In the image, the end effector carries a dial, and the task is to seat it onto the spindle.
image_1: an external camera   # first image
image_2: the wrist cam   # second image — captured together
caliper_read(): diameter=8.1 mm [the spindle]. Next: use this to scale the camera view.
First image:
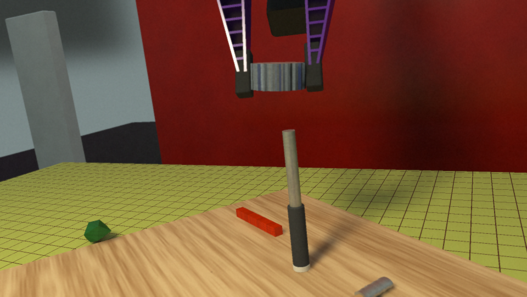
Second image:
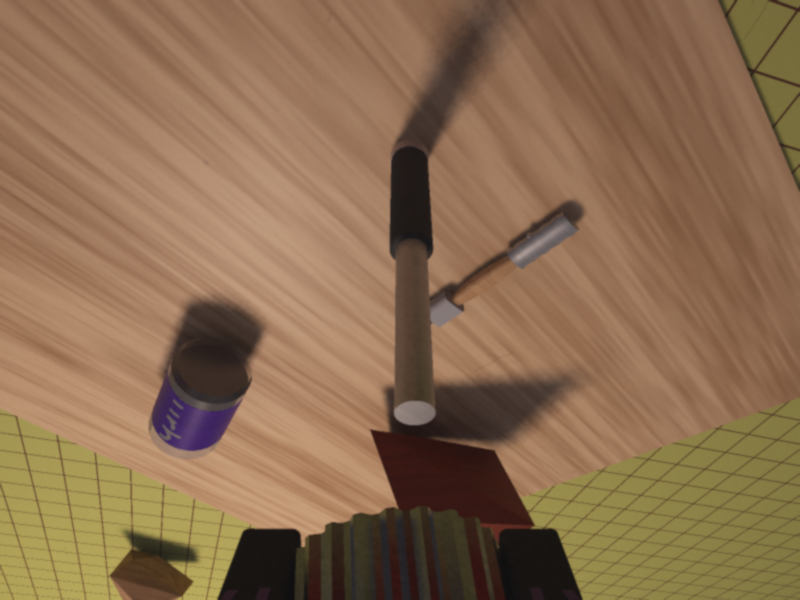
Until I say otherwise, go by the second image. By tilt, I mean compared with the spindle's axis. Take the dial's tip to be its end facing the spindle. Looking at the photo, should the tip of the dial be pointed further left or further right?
It should be pointed further right.
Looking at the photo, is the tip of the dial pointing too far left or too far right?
It's pointing too far left.
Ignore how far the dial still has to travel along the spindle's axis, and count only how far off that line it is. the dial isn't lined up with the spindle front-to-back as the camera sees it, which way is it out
back, away from the camera
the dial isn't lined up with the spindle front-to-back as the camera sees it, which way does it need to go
forward, toward the camera
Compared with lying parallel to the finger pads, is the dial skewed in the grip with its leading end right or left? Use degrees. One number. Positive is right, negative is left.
-5
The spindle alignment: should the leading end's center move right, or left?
Right
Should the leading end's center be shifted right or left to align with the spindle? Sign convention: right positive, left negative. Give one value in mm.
3.6
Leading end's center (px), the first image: (278, 88)
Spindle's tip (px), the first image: (288, 130)
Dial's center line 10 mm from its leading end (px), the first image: (278, 72)
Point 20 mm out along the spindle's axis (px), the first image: (285, 99)
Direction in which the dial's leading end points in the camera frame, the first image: [0.02, 0.97, 0.23]
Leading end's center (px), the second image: (396, 555)
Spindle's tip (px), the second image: (414, 413)
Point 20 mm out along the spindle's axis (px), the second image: (416, 509)
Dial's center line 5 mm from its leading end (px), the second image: (398, 586)
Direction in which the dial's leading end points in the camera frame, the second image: [-0.09, -0.69, 0.72]
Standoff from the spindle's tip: 27.0 mm
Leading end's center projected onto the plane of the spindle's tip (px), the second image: (396, 419)
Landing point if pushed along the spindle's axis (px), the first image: (282, 131)
